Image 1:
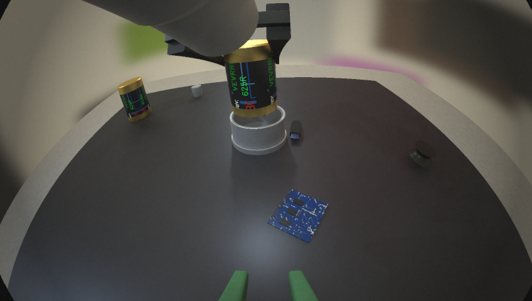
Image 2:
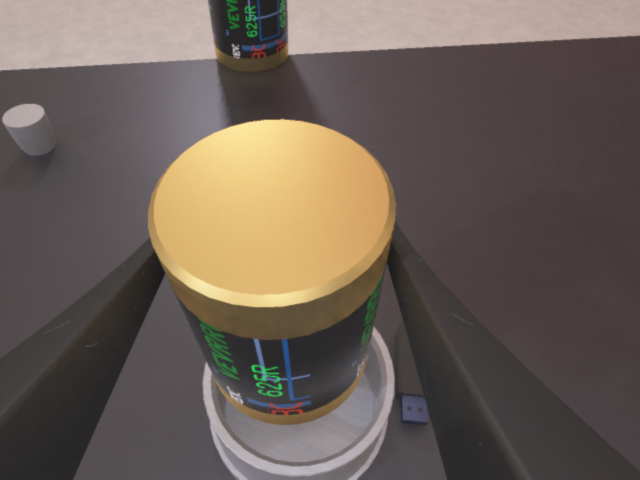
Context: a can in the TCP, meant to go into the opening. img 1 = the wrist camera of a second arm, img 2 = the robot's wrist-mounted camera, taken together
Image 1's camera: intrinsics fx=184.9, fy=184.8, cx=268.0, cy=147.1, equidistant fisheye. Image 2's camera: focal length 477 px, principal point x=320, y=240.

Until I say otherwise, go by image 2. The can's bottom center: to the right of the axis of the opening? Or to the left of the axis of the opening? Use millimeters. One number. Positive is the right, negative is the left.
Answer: -4

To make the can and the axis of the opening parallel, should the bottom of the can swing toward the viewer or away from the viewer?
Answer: Toward

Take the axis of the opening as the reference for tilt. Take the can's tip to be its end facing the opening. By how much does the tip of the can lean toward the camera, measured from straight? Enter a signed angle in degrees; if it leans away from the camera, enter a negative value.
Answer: -1.7°

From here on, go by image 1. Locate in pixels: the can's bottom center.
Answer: x=255, y=107

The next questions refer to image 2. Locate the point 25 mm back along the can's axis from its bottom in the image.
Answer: x=286, y=317

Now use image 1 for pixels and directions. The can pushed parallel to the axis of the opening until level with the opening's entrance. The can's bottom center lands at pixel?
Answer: x=255, y=110

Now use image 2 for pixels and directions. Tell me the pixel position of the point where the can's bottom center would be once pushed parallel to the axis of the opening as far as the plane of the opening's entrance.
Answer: x=289, y=352

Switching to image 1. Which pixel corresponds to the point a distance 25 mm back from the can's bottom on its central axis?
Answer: x=253, y=91

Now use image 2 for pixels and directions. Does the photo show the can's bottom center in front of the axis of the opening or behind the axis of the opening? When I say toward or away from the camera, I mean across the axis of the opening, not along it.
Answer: Behind

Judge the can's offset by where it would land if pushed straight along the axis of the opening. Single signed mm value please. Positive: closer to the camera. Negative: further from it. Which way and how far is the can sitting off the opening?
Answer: -9

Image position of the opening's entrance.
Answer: x=299, y=372

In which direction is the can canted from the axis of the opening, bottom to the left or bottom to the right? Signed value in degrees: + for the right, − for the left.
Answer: 1.8

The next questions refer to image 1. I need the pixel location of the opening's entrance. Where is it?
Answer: x=257, y=113

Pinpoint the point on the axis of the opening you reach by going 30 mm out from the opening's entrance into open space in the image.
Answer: x=256, y=94

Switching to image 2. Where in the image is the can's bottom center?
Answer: x=289, y=346

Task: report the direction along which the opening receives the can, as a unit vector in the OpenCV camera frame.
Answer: [-0.03, 0.63, 0.78]

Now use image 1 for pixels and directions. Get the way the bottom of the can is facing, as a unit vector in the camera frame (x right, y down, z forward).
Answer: [0.07, 0.77, 0.63]

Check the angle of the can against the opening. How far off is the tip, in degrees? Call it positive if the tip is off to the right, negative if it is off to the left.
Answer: +2.0°

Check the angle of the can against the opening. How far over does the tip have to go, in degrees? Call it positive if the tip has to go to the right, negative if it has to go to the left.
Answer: -2.0°
